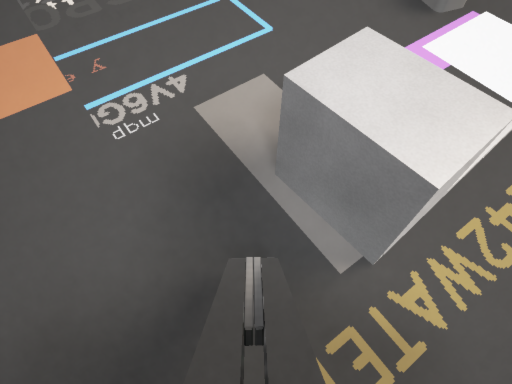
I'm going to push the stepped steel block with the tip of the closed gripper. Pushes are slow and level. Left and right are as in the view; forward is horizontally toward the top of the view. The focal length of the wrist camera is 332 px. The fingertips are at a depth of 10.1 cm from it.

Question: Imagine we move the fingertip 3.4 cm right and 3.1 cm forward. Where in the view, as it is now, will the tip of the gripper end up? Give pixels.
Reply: [349, 179]

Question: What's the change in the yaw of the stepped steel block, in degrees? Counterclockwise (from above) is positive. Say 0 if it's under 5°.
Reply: 0
